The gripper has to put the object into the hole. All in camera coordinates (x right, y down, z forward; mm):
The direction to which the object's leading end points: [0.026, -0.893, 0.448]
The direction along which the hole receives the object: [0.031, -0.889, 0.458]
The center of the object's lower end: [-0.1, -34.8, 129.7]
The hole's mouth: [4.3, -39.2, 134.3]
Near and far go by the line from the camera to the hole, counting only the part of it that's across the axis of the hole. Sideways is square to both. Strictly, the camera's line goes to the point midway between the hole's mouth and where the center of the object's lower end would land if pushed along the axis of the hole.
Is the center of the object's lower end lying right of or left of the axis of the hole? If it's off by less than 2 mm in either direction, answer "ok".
Left
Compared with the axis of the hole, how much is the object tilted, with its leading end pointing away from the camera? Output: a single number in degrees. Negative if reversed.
-1
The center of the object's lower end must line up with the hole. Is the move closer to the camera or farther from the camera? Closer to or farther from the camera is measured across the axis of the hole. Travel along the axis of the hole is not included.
Farther
